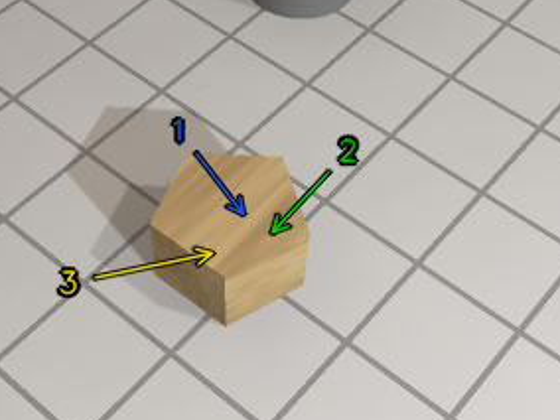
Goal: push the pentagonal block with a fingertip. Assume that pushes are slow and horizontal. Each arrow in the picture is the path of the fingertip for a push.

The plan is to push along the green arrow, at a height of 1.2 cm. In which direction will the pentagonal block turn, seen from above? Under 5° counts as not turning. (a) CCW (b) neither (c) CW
c
